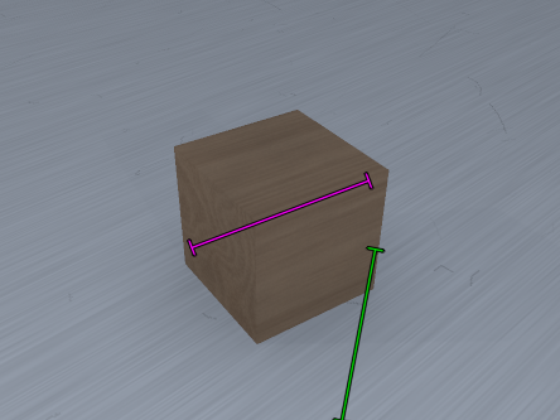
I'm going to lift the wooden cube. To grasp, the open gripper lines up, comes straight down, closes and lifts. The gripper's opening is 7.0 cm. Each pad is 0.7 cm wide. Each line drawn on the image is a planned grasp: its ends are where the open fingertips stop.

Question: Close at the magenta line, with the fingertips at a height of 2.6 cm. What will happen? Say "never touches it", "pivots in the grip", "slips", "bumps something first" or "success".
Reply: success
